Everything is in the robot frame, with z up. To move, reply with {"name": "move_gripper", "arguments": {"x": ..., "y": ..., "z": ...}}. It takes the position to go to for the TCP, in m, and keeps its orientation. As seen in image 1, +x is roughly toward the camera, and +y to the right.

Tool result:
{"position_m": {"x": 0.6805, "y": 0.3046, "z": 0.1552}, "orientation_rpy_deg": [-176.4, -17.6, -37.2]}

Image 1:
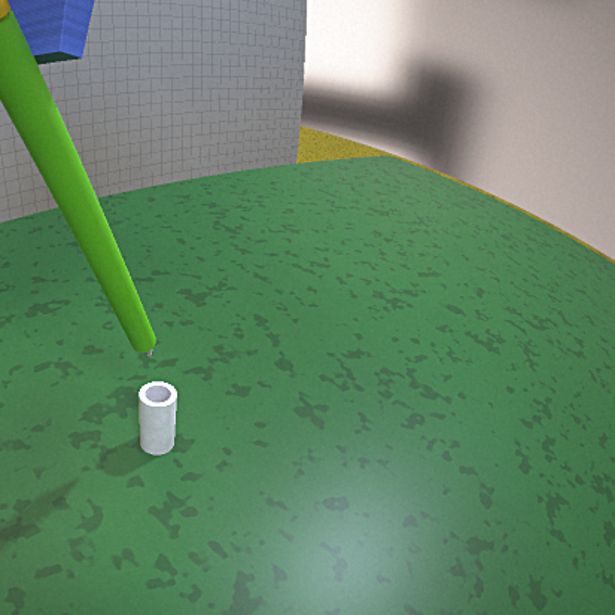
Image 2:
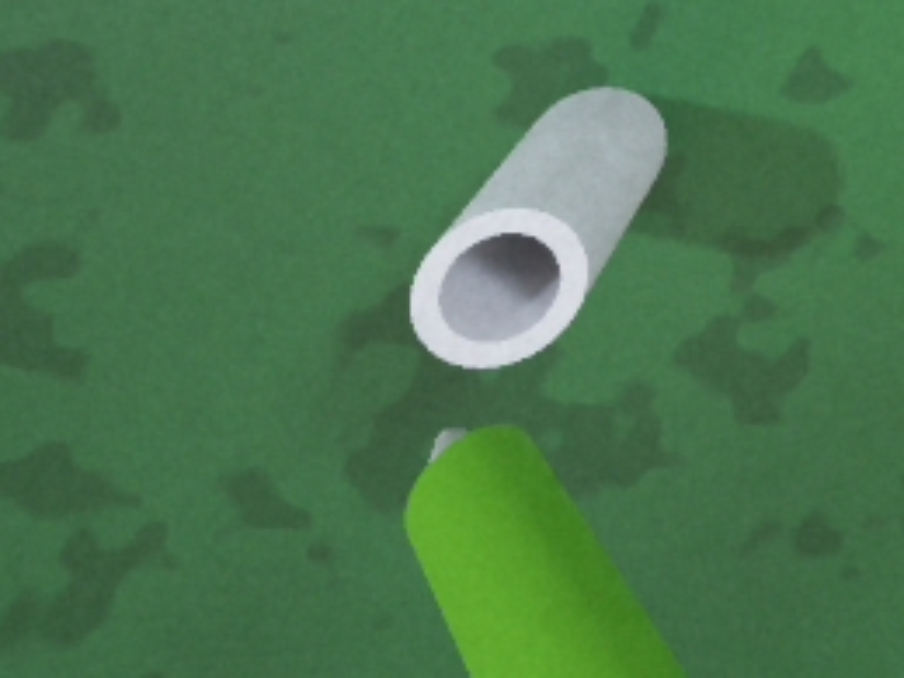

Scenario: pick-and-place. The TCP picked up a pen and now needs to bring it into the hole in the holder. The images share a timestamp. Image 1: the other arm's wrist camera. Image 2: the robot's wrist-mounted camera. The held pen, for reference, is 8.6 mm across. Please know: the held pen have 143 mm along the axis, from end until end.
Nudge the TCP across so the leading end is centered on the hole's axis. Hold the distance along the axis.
{"name": "move_gripper", "arguments": {"x": 0.6798, "y": 0.3078, "z": 0.1552}}
